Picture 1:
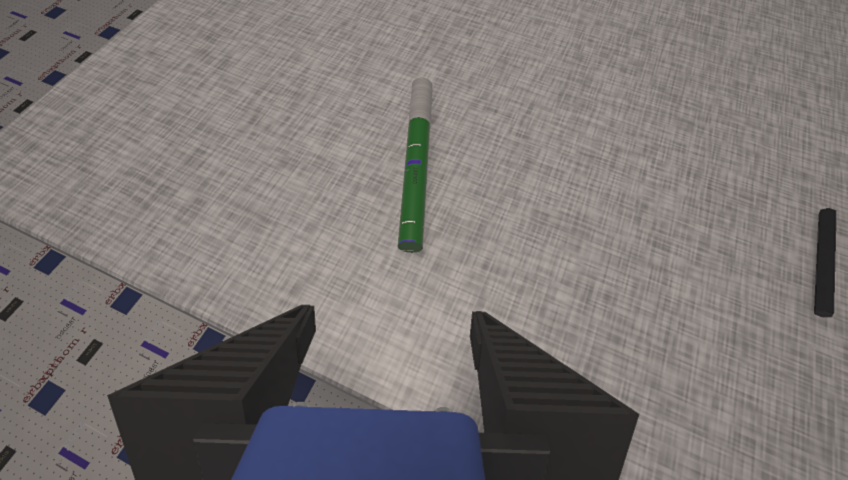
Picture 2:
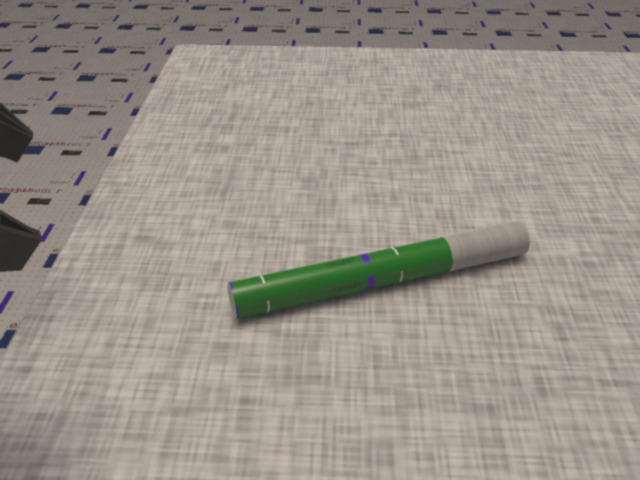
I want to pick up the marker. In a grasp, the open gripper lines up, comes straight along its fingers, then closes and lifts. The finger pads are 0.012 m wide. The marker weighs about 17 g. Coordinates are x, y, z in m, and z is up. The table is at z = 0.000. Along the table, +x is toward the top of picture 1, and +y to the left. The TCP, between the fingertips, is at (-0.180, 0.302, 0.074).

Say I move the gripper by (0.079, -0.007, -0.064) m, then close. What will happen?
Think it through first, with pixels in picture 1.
Open fingertips: (361, 225) and (462, 229)
Their height above the table: 0.010 m
Way in: clear.
The fingers overlap it by 0.014 m from their tips.
Width at the pads: 0.015 m
Once gripped, the pads press on it head-on.
Weight: about 17 g
Center of mass: (416, 157)
The pads can hold that.
Answer: It's held firmly, and lifts cleanly.

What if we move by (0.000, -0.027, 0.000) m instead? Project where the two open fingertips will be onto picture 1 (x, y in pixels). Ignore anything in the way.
(381, 318) and (536, 324)

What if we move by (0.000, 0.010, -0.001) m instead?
(291, 318) and (446, 324)

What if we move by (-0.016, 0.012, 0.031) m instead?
(253, 338) and (447, 345)

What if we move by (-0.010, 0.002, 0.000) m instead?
(306, 341) and (466, 347)
